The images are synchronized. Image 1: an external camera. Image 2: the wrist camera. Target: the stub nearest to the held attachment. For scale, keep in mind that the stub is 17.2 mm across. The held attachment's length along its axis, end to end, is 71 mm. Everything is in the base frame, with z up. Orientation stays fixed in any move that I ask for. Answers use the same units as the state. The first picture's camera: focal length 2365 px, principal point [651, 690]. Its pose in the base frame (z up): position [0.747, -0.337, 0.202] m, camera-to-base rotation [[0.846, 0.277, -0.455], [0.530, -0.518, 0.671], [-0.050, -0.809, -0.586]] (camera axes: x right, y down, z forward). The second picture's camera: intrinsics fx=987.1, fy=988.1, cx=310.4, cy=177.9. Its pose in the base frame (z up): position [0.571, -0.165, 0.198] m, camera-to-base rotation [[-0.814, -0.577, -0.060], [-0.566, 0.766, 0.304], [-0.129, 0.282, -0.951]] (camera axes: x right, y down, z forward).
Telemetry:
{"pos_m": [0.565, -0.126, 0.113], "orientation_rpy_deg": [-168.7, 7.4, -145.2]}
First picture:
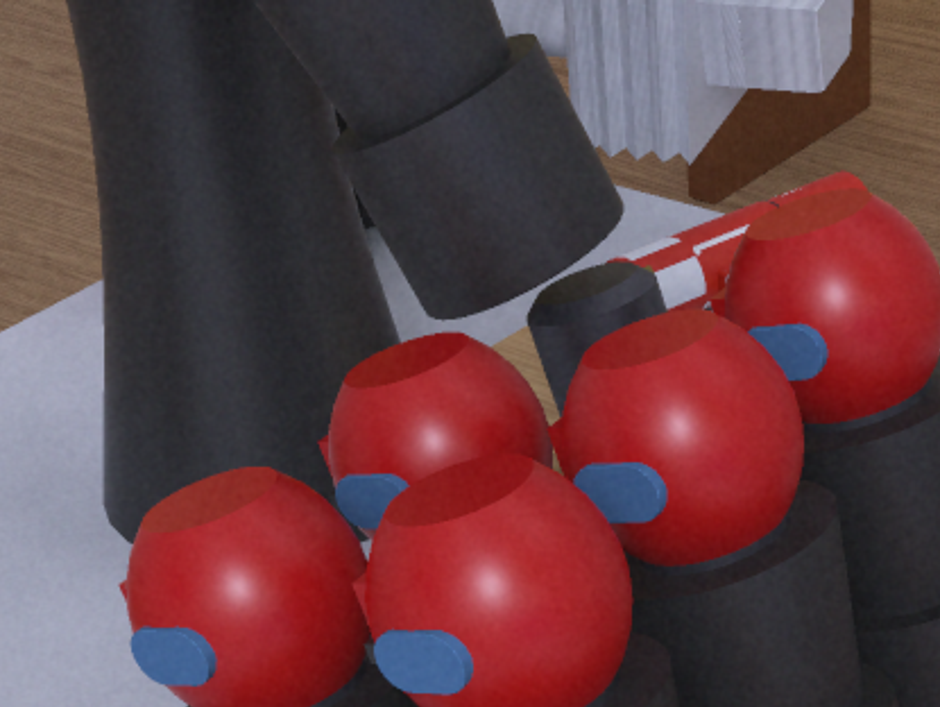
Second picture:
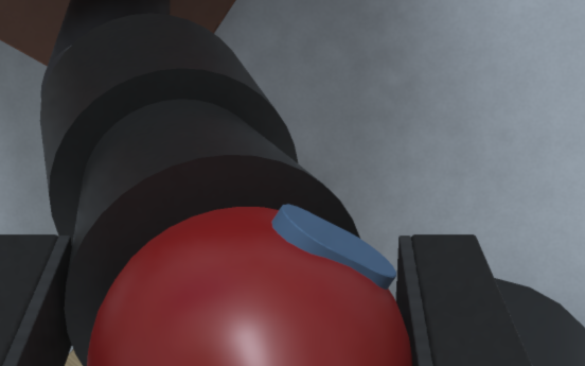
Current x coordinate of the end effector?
0.565
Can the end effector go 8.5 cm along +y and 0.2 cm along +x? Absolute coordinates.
[0.567, -0.041, 0.113]
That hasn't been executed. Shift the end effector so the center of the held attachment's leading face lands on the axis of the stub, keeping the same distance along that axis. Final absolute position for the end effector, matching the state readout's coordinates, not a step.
[0.570, -0.123, 0.115]
